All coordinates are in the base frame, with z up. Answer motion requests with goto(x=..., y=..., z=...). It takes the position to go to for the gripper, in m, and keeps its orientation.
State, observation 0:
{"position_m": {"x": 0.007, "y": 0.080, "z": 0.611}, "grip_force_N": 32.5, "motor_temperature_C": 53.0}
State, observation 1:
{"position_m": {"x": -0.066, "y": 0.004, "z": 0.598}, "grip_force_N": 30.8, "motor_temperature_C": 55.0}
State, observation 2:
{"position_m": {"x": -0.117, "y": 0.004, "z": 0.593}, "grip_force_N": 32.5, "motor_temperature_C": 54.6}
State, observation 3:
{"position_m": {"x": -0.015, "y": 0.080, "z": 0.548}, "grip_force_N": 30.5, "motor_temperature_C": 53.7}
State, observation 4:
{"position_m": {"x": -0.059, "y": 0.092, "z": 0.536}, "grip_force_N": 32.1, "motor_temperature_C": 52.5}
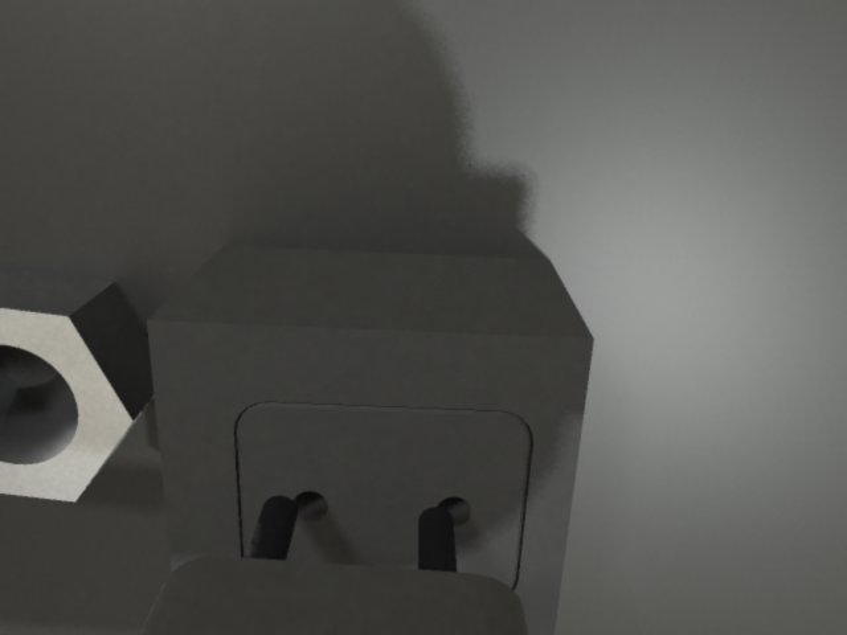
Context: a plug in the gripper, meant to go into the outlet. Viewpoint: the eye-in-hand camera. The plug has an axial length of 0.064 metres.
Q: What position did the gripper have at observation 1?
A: {"x": -0.066, "y": 0.004, "z": 0.598}
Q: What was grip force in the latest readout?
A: 32.1 N
